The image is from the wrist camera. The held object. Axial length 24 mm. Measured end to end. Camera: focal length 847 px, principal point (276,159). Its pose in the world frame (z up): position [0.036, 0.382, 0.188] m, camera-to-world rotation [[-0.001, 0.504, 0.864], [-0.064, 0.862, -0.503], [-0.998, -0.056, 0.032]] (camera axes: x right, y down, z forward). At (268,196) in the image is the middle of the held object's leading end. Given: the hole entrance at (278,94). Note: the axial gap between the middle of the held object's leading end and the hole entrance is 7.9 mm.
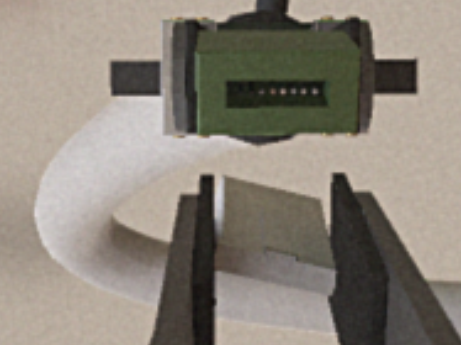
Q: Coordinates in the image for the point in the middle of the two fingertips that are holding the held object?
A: (272,238)
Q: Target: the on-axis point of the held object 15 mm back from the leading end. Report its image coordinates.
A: (272,240)
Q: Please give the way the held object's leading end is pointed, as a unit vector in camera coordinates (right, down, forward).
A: [-0.06, -0.46, 0.89]
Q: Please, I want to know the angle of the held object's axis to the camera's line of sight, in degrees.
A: 30
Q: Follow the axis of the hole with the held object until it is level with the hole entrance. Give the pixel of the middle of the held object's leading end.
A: (266,182)
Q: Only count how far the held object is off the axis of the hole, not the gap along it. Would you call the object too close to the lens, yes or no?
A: No
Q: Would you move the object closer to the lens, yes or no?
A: Yes
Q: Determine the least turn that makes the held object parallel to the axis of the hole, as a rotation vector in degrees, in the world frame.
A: [-1, 1, 10]
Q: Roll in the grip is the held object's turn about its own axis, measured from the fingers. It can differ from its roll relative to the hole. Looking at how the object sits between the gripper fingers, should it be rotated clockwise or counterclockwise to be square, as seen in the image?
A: Counterclockwise
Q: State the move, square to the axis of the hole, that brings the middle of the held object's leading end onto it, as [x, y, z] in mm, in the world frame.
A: [-12.9, -12.1, -1.6]
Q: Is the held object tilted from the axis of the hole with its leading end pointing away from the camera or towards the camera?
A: towards
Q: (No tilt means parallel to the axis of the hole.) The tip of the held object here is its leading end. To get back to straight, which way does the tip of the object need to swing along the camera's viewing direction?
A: Away from the camera
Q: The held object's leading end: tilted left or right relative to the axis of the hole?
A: right
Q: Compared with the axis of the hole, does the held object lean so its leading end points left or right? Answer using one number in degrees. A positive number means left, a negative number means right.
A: -2
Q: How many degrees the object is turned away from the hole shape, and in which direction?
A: 16° clockwise
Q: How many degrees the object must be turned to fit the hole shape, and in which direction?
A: 16° counterclockwise
